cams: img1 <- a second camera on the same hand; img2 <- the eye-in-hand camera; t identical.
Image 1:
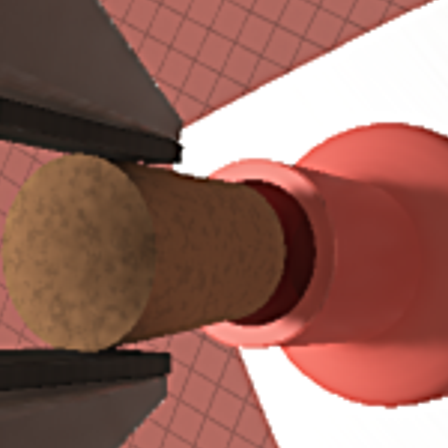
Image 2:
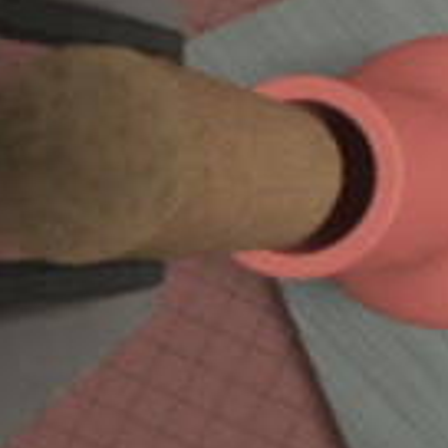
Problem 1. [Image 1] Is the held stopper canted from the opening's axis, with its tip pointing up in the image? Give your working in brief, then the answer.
Tip at (224, 250)
30 mm back along its center line: (106, 253)
If it were straight, that would be at (109, 239)
The difference has a component of 13.5 px down in the image
At about 9.02 px/mm, that's 13.5 / 9.02 = 1.5 mm
Its back end leans asin(1.5 / 30) = 3° that way, so its tip points up in the image
So: Yes
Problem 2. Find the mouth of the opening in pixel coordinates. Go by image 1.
(250, 252)
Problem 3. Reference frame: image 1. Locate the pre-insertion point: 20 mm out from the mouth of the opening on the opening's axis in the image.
(183, 246)
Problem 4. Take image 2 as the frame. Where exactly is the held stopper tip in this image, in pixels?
(265, 175)
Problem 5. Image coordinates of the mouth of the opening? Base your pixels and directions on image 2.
(297, 176)
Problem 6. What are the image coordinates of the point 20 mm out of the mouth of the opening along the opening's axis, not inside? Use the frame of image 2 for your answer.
(215, 174)
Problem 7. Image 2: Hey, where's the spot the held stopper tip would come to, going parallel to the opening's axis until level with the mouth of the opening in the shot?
(297, 176)
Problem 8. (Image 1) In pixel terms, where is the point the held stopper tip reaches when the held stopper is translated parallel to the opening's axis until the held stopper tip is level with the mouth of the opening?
(250, 252)
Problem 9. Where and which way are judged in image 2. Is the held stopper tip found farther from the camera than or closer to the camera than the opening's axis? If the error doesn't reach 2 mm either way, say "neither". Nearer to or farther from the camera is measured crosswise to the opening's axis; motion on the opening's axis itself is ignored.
neither
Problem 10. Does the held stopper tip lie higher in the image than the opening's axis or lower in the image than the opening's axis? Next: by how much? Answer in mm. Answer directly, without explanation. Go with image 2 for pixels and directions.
0.0 mm
